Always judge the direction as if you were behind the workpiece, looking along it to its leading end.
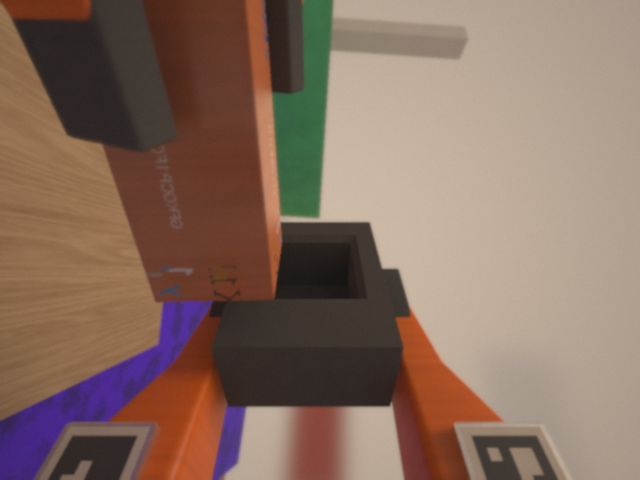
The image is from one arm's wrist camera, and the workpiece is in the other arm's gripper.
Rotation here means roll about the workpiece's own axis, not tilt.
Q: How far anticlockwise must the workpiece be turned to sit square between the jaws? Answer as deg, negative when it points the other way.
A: -27
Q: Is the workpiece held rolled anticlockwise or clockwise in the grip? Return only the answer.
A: Anticlockwise
